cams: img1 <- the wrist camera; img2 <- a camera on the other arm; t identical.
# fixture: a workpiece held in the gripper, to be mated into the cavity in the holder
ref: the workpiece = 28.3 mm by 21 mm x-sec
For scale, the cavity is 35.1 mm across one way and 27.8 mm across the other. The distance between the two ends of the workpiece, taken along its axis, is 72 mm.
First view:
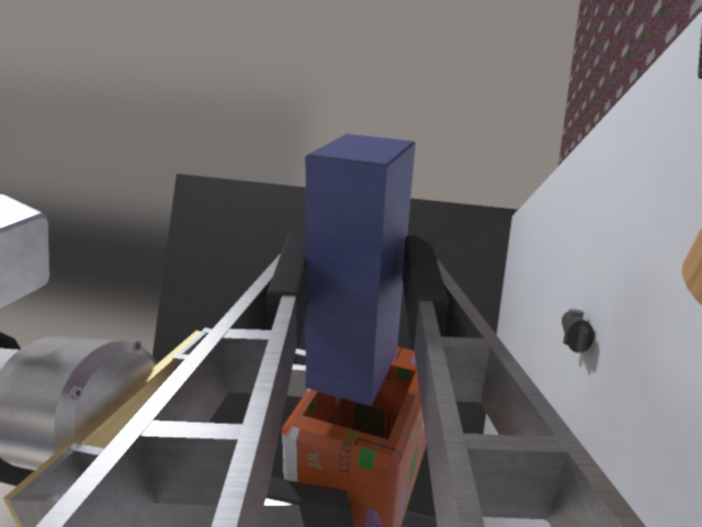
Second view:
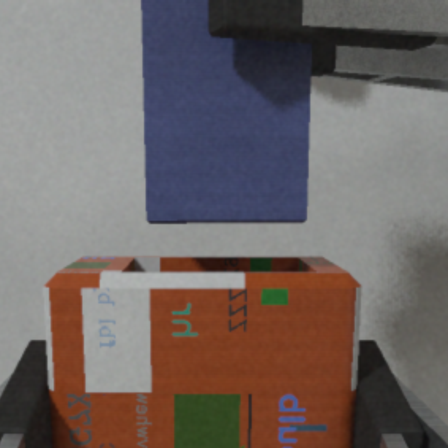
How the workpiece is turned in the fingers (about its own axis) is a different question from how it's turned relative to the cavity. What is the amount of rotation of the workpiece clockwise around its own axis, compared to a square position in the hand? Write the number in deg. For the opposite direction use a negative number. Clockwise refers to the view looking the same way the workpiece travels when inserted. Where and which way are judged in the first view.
18
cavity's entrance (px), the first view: (362, 391)
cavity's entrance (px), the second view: (217, 264)
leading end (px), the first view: (353, 371)
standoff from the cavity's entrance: 8.4 mm
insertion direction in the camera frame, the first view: [-0.03, 0.90, 0.44]
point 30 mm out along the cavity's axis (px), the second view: (218, 101)
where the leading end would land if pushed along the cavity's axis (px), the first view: (352, 391)
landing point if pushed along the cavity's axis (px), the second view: (224, 265)
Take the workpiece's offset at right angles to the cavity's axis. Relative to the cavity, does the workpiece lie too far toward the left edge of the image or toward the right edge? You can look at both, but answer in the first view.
It lies too far toward the left edge.
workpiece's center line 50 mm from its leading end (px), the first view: (360, 226)
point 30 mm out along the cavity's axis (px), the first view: (366, 313)
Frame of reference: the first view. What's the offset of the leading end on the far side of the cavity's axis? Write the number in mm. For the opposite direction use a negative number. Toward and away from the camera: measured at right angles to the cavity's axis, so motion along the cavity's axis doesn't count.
-0.3
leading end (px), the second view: (224, 221)
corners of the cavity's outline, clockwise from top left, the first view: (342, 352), (416, 370), (388, 440), (302, 415)
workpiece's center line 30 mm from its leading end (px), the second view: (225, 49)
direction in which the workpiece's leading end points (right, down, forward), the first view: [-0.04, 0.90, 0.44]
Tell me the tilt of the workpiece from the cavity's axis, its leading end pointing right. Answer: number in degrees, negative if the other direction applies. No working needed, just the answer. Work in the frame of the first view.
0
